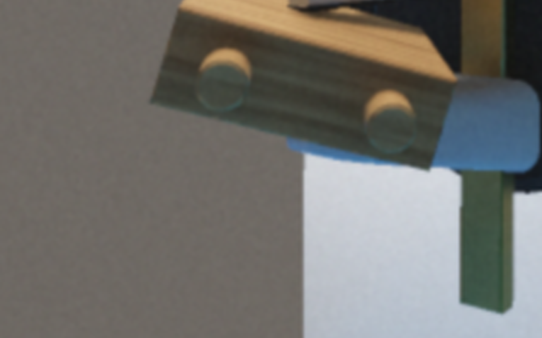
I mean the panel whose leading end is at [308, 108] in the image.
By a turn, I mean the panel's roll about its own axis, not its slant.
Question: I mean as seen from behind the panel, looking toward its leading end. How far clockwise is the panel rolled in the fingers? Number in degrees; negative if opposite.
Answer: -16.2

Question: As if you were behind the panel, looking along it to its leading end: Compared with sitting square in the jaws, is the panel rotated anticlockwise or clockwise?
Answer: anticlockwise

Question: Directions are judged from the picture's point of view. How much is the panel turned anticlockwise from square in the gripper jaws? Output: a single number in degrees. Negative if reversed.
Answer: -16.2

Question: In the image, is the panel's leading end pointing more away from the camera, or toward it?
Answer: toward

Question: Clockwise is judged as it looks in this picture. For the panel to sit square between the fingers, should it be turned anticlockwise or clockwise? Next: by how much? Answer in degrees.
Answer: 16.2 degrees anticlockwise
